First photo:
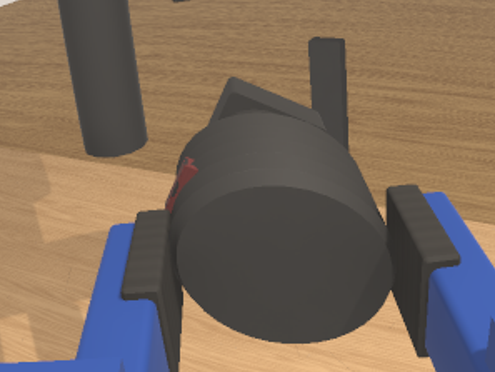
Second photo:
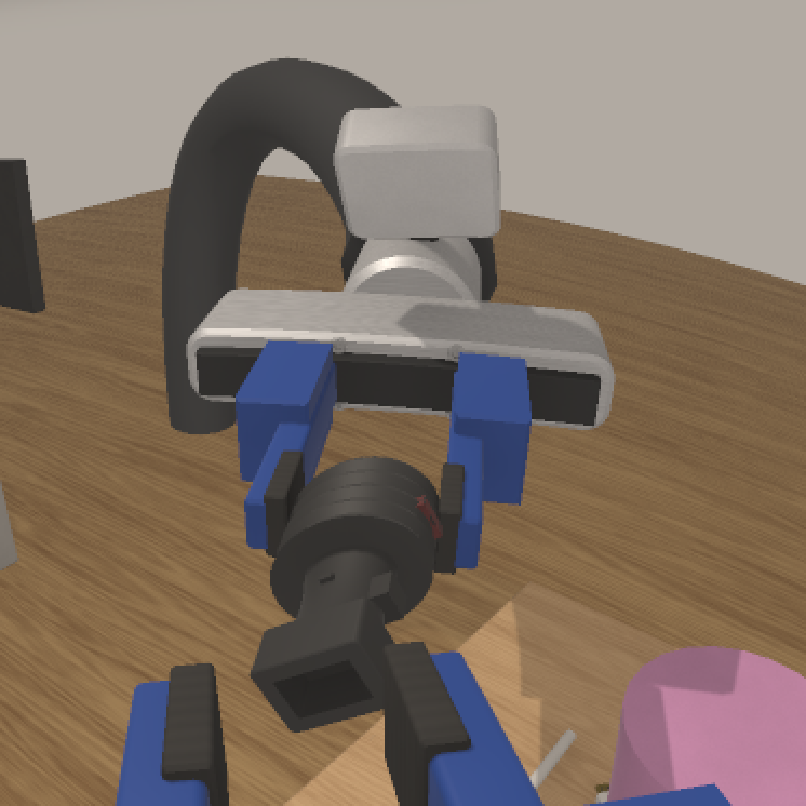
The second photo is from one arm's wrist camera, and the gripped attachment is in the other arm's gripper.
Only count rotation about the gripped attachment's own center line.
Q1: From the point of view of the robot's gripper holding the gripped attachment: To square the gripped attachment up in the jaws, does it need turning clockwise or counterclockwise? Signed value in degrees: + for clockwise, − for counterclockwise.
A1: -29
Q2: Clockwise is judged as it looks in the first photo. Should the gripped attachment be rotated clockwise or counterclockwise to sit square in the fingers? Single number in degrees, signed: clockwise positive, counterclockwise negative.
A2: -29
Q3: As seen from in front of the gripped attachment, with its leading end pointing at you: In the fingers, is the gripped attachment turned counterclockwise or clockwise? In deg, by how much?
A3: 29° counterclockwise
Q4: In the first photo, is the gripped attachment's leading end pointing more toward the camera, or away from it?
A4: Away
